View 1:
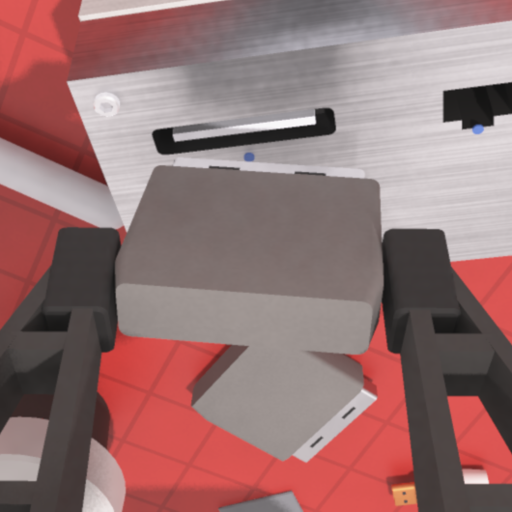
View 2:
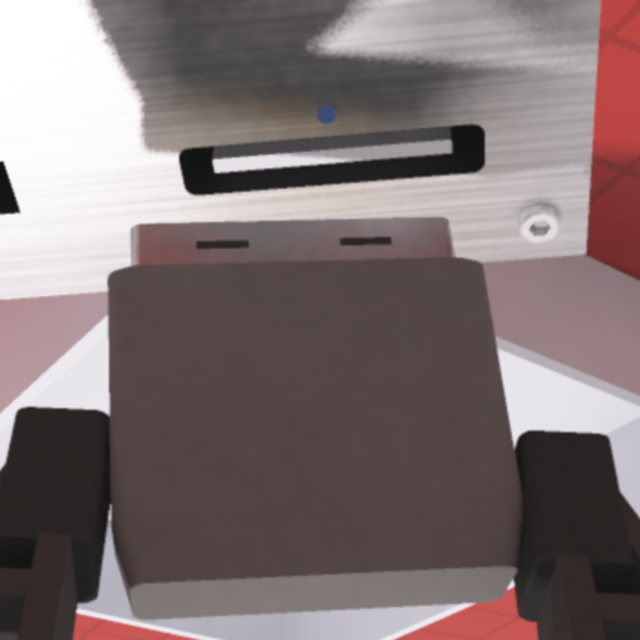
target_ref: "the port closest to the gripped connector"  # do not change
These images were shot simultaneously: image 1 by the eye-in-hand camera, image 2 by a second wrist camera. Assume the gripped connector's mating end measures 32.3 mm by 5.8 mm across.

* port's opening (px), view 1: (243, 132)
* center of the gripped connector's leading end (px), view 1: (268, 177)
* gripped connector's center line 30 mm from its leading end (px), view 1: (249, 280)
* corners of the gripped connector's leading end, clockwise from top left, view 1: (173, 156), (365, 168), (362, 198), (174, 185)
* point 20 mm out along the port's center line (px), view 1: (242, 212)
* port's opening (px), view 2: (331, 160)
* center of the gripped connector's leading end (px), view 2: (290, 235)
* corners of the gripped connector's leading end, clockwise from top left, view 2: (129, 221), (451, 214), (442, 248), (132, 255)
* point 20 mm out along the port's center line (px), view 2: (333, 283)
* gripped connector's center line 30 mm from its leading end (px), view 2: (315, 502)
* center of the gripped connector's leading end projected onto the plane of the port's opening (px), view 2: (292, 162)
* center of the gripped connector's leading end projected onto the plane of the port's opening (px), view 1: (267, 129)

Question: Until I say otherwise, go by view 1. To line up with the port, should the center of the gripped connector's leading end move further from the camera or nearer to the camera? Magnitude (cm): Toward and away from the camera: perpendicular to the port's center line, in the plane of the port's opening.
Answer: further, 0.05 cm

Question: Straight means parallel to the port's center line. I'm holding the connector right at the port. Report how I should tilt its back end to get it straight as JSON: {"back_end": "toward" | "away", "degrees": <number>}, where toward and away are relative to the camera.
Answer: {"back_end": "away", "degrees": 15}

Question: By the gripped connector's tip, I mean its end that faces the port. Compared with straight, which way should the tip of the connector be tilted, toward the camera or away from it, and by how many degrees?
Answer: Toward the camera, 15°

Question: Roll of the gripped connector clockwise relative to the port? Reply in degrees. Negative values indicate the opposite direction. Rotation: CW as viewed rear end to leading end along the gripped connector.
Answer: 10

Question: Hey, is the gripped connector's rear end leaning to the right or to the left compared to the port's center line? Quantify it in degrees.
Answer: left, 6 degrees

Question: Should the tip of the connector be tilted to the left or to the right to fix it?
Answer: The tip should be tilted to the left.
